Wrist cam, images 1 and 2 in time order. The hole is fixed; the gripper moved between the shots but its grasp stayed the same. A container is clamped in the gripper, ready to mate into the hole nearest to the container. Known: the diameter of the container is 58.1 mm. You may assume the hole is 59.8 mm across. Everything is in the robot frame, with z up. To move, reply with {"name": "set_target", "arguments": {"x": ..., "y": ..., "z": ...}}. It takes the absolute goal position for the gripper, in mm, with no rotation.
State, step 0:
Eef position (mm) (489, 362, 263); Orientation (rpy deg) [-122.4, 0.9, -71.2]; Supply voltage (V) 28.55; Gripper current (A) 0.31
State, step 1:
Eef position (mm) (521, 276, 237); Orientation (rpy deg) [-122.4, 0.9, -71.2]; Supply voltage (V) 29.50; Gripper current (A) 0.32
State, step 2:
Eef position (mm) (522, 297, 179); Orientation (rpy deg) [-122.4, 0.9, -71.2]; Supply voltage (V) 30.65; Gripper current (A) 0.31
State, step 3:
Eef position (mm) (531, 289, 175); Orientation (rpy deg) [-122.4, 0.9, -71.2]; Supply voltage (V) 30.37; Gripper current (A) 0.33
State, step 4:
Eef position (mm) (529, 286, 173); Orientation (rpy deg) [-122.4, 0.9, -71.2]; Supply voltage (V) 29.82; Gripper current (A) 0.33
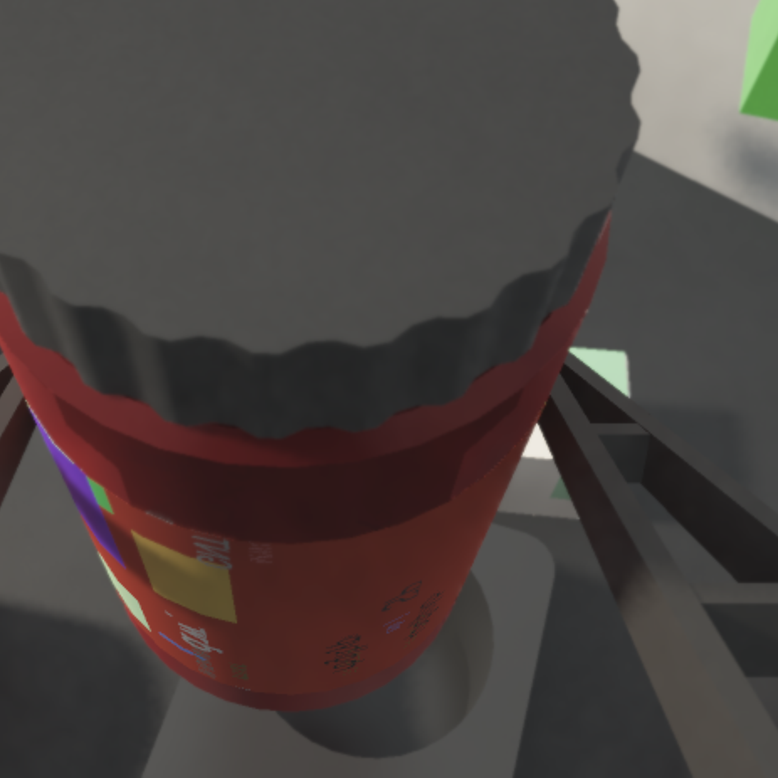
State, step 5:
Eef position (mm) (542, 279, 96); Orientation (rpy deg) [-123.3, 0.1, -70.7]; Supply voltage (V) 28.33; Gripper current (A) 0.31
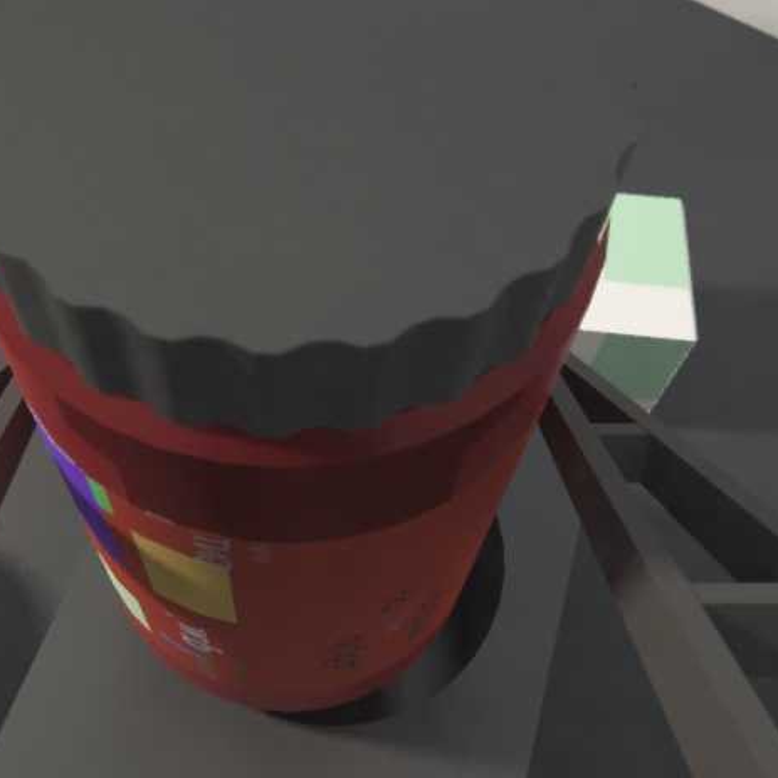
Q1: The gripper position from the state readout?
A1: (542, 279, 96)
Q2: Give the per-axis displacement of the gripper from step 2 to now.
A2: (20, -18, -83)
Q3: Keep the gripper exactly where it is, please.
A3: {"name": "set_target", "arguments": {"x": 542, "y": 279, "z": 96}}
